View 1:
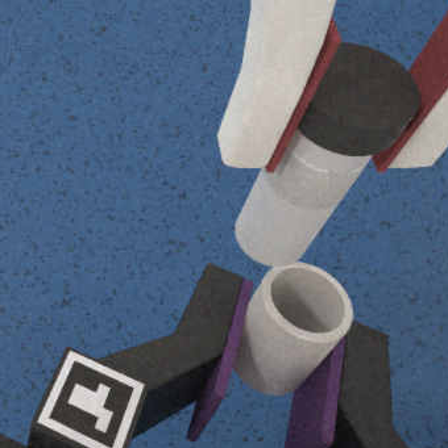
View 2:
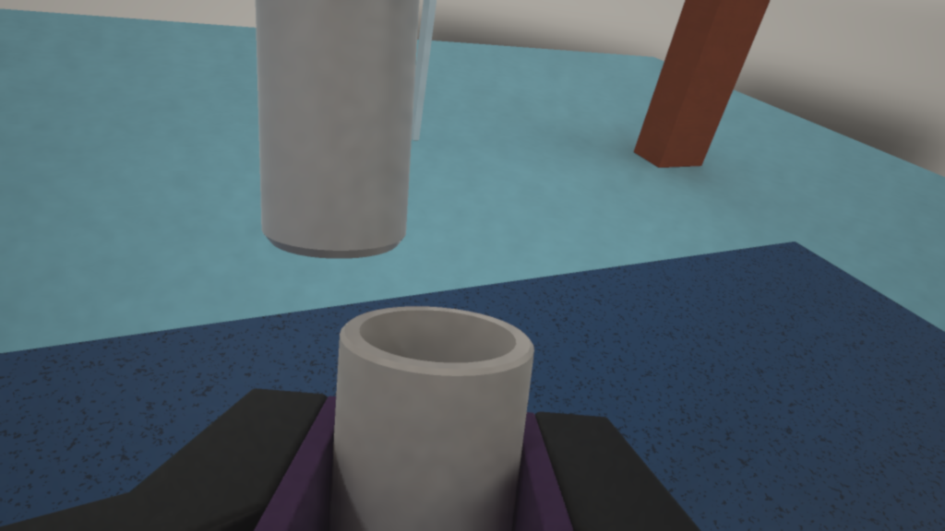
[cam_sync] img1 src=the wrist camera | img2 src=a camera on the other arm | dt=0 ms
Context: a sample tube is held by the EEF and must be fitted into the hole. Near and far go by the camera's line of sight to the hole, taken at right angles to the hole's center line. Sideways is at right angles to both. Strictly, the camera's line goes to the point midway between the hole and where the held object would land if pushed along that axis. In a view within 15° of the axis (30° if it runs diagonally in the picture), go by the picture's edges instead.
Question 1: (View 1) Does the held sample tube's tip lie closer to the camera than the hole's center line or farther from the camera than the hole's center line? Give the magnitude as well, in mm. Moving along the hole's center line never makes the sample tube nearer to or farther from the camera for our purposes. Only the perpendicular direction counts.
Farther, 2.7 mm
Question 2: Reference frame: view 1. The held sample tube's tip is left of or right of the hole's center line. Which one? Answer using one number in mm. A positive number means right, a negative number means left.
-12.1
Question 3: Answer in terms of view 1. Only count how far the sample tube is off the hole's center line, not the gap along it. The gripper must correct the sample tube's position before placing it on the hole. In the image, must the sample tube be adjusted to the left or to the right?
To the right
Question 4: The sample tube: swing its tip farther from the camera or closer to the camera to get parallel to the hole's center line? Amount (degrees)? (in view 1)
Closer, 7.0°
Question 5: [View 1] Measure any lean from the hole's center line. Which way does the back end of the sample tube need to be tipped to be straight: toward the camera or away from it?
The back end needs to be tipped away from the camera.
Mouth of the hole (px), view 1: [307, 299]
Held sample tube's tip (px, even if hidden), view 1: [268, 237]
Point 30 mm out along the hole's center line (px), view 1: [372, 208]
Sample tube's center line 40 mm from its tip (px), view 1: [342, 111]
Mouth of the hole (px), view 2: [438, 333]
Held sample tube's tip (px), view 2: [335, 238]
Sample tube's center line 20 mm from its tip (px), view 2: [339, 21]
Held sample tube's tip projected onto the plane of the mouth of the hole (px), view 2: [332, 306]
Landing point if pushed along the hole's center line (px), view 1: [258, 256]
